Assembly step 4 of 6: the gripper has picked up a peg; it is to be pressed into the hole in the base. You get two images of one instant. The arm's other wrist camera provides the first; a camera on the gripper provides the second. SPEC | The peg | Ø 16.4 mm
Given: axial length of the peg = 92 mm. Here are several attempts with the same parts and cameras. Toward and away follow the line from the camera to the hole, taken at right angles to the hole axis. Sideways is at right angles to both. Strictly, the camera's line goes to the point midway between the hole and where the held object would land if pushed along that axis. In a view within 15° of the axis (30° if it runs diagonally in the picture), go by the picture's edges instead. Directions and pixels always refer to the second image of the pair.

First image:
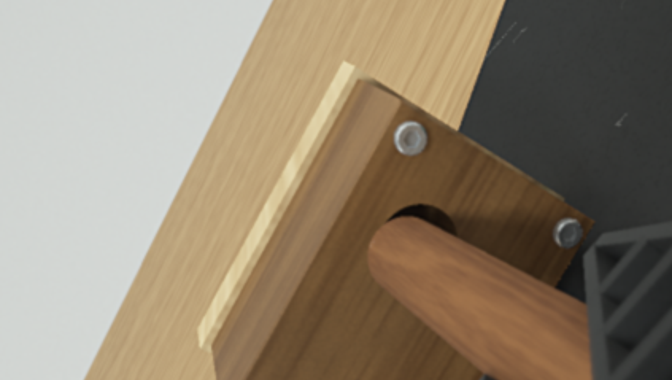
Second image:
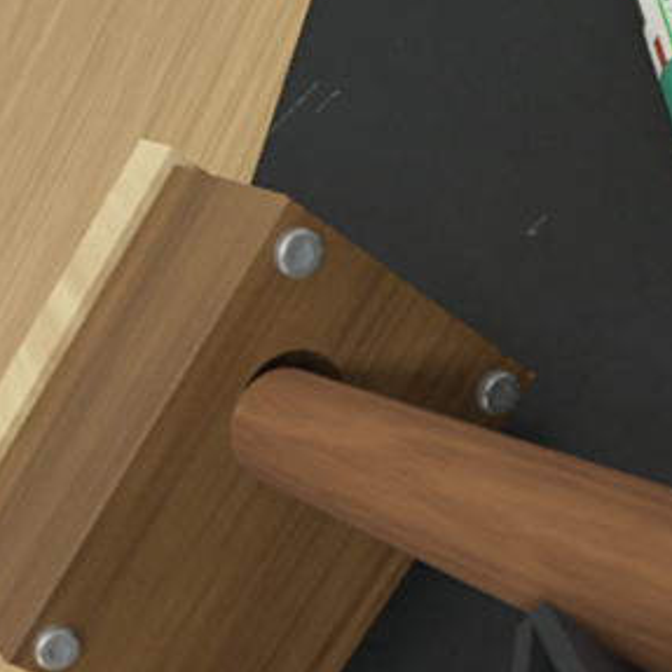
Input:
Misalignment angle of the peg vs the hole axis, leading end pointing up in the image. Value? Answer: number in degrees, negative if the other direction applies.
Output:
-6
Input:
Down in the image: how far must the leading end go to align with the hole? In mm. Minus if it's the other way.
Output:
-3.1
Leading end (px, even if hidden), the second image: (274, 422)
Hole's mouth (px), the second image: (293, 409)
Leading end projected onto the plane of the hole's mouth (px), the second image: (267, 418)

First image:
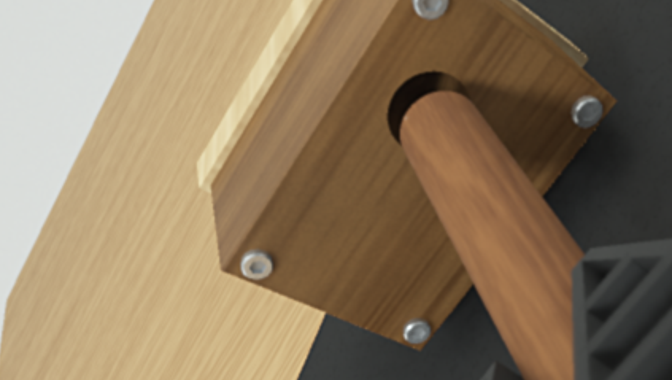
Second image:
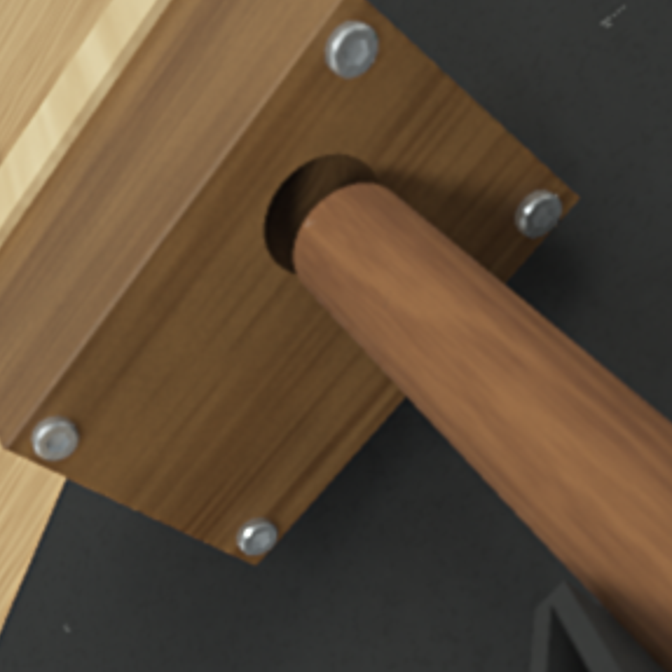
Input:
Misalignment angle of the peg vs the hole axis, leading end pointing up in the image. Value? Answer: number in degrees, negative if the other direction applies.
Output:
0
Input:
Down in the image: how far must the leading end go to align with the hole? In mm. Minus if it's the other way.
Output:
0.0
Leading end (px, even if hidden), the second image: (344, 236)
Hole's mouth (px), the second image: (323, 216)
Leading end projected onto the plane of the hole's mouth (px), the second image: (323, 216)

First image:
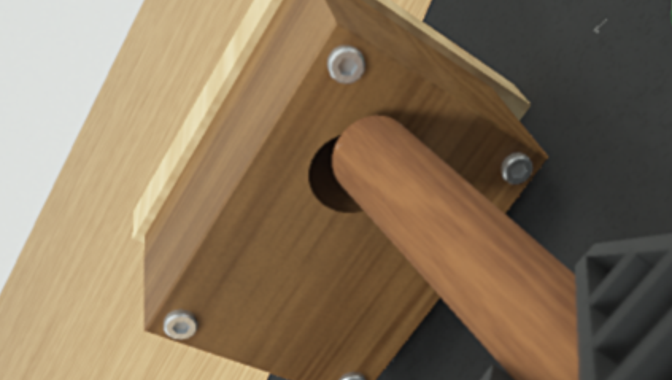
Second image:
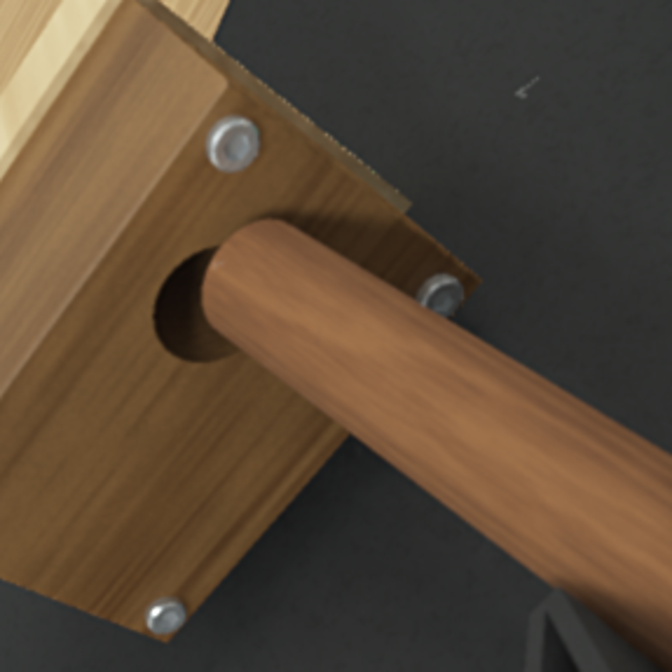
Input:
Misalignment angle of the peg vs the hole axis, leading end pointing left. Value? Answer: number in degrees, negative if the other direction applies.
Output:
10
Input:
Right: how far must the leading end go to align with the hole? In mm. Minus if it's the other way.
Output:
-5.9
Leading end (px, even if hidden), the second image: (246, 274)
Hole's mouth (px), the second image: (214, 305)
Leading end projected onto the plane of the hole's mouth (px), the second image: (238, 265)

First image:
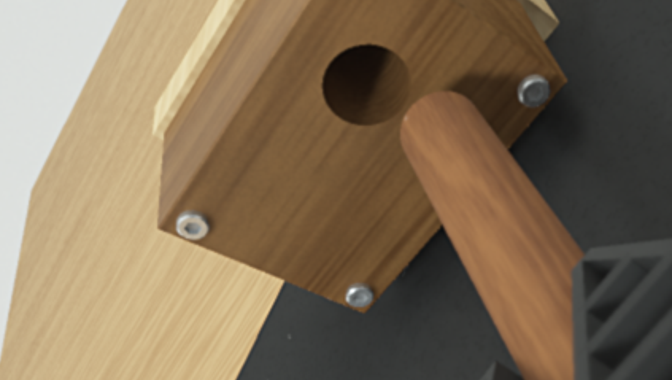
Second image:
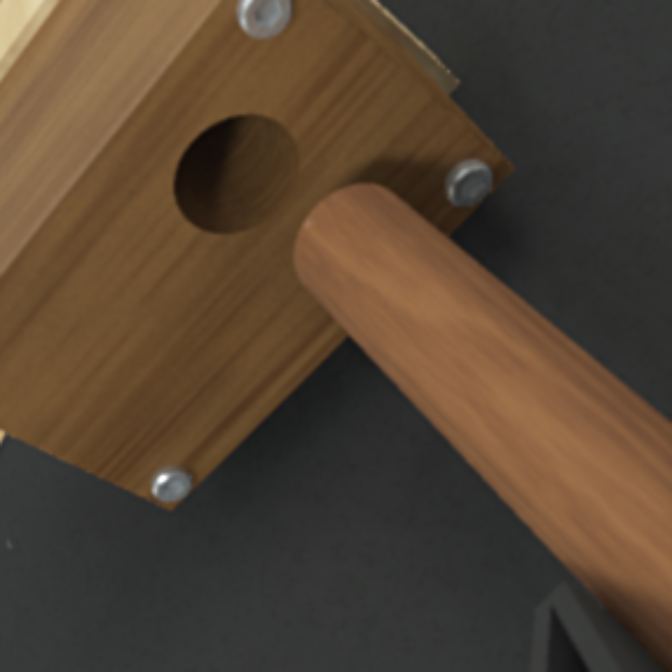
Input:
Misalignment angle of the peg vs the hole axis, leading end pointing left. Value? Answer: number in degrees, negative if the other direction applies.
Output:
7
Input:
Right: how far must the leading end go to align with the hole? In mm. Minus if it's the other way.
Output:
-7.6
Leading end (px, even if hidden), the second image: (344, 236)
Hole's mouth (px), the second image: (236, 176)
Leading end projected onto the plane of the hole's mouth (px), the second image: (318, 199)

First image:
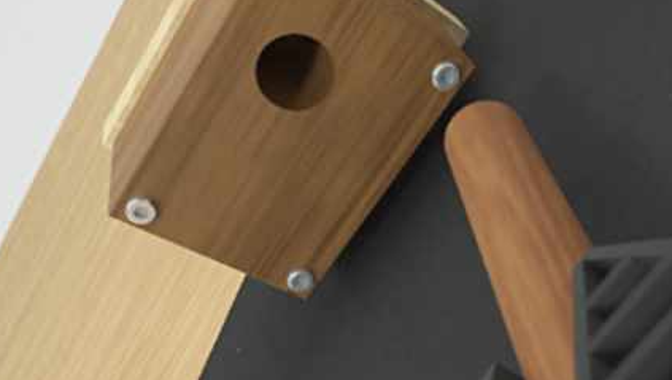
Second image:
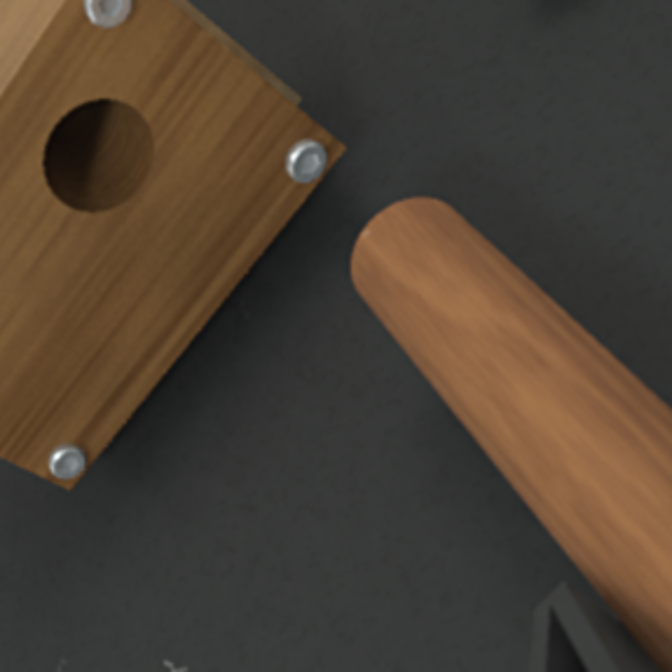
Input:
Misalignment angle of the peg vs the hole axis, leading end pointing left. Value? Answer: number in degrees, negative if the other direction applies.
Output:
-3
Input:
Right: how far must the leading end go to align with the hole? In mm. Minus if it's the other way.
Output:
-21.7
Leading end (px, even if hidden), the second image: (403, 250)
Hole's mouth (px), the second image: (99, 157)
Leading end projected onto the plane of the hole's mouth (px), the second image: (291, 150)

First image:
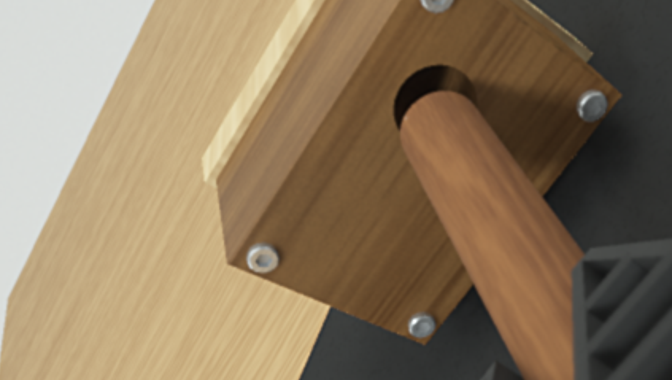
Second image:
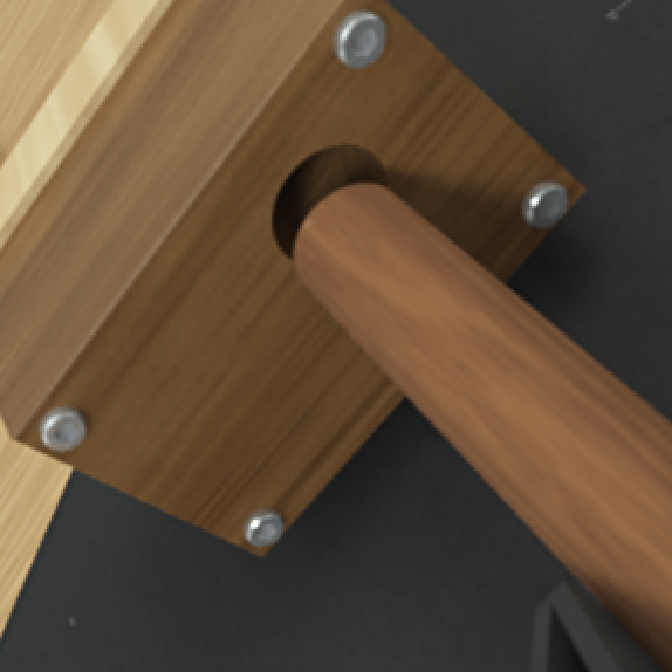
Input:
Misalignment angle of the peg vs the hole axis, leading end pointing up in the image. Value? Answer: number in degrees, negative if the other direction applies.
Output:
0
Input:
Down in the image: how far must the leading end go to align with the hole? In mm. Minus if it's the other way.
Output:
-1.6
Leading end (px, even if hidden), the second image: (344, 236)
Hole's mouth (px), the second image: (330, 207)
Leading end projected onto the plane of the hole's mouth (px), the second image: (320, 214)
